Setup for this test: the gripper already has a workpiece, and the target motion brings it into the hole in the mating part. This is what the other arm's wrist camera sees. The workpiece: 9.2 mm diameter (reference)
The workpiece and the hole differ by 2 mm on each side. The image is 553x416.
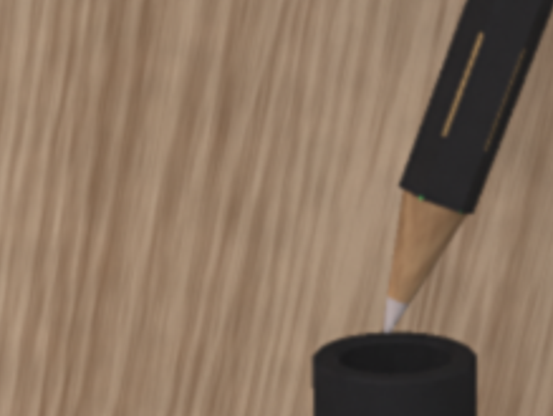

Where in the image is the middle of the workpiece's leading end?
(386, 331)

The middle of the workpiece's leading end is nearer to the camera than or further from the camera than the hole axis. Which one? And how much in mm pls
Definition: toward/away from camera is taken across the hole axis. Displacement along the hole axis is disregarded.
nearer, 0.1 mm

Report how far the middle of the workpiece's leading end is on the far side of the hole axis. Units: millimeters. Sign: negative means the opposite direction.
-0.1

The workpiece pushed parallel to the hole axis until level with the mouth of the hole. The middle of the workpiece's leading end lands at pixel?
(386, 354)

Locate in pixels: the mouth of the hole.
(394, 354)

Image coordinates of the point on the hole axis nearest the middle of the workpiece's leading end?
(394, 331)

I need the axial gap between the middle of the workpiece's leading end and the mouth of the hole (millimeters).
2.8 mm

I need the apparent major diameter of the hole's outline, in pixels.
113 px

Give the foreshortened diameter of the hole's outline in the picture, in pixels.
34 px

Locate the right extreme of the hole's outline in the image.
(451, 354)

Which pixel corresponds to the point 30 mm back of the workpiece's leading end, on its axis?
(481, 80)

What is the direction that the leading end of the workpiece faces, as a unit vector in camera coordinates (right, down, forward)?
[-0.35, 0.89, 0.31]

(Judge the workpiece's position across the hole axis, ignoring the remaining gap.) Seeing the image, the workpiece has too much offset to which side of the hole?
The left

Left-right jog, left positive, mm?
-0.9 mm

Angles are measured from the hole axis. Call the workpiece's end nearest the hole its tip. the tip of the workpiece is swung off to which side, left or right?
left

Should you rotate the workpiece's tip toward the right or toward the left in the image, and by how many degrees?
Toward the right, 21°

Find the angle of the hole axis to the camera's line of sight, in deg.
72 deg
